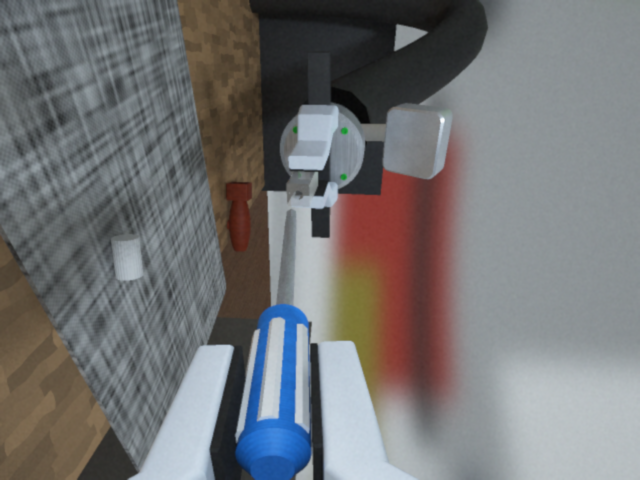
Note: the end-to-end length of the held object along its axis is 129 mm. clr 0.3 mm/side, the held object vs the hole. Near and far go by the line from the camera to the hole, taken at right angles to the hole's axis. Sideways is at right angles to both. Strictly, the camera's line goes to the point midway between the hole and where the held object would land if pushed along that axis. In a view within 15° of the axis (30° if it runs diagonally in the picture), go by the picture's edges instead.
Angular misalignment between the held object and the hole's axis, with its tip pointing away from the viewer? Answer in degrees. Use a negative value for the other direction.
9
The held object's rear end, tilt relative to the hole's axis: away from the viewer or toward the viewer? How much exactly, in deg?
9° toward
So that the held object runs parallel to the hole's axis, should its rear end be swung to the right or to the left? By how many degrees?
7° left
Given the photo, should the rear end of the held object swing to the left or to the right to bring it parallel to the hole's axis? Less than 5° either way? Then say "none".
left
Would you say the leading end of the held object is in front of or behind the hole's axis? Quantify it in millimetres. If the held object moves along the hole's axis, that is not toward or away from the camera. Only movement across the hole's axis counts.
4.2 mm in front
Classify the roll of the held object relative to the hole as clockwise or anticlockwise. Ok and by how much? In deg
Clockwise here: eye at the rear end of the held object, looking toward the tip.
Can't tell exactly from this view: probably between 24° clockwise and 4° anticlockwise. I'd look again from closer, or from another side.
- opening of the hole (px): (298, 195)
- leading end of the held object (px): (291, 213)
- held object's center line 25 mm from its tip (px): (290, 234)
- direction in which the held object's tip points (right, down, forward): [-0.04, -0.41, 0.91]
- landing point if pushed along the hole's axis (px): (302, 189)
